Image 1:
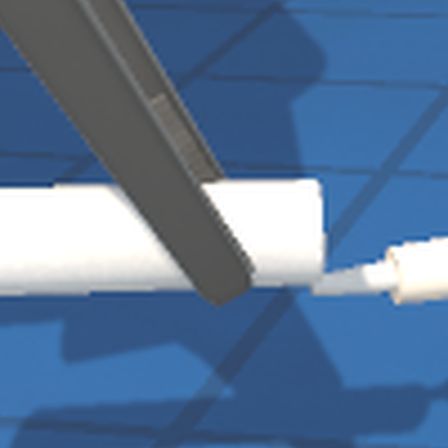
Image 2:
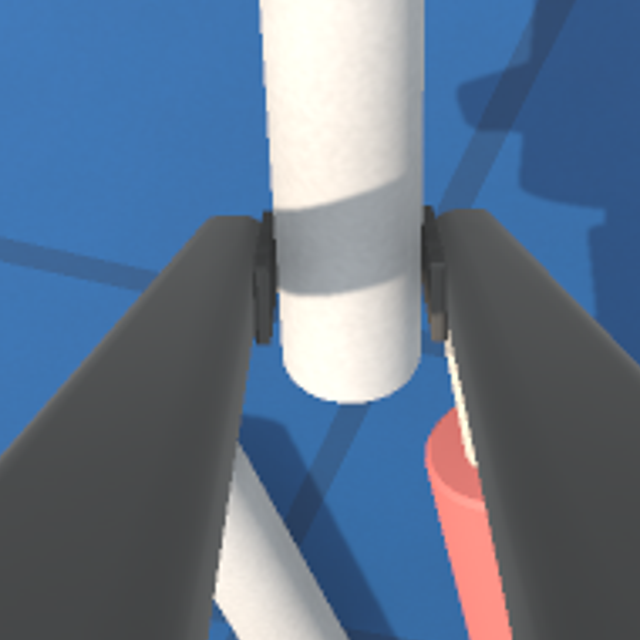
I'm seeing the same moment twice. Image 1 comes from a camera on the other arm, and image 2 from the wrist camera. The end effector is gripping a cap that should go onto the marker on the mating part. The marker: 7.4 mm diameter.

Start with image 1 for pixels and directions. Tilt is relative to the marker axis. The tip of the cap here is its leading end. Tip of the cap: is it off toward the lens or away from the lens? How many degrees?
Toward the lens, 9°

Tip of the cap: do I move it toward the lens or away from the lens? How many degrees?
Away from the lens, 9°

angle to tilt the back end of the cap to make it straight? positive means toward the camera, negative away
+9°

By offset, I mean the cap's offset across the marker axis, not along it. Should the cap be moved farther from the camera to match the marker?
Yes

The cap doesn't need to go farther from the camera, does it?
Yes, it does.

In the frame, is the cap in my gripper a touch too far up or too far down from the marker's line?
up

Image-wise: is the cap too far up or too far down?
Too far up

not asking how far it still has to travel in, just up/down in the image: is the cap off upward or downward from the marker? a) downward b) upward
b

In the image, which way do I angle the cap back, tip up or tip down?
Tip up

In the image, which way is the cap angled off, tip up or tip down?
Tip down
